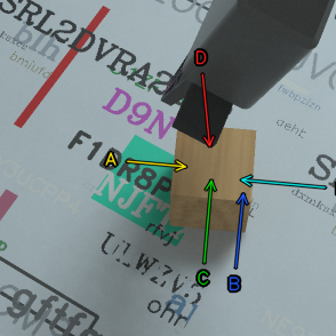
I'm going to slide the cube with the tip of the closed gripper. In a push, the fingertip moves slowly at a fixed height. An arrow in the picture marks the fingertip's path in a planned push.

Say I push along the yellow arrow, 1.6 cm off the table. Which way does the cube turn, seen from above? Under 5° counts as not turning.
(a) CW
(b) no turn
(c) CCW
a
